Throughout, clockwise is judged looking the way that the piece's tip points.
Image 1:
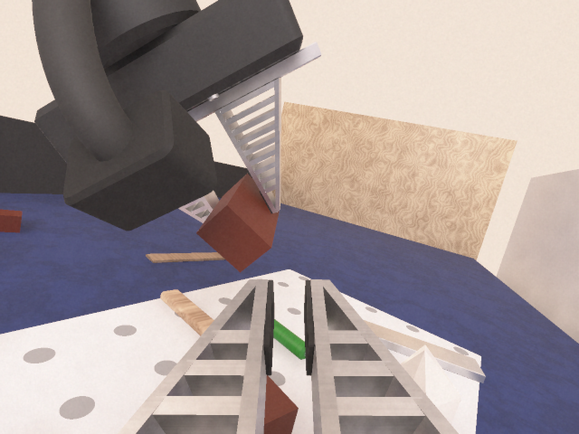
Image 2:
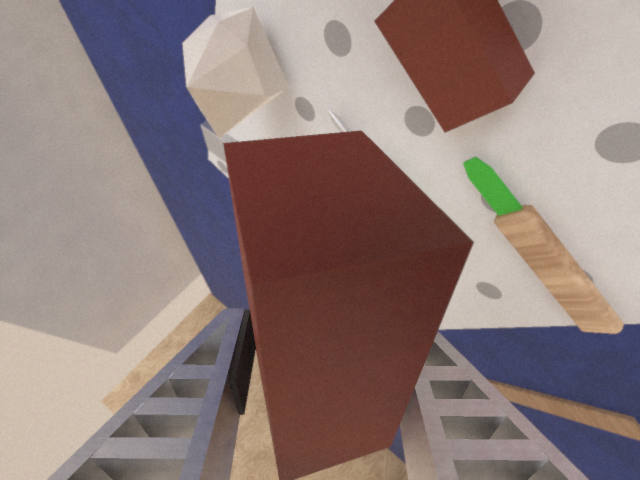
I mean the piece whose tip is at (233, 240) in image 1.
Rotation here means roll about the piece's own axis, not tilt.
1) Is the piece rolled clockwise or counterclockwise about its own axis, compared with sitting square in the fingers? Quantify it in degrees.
clockwise, 17 deg
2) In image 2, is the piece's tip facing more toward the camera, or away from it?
toward
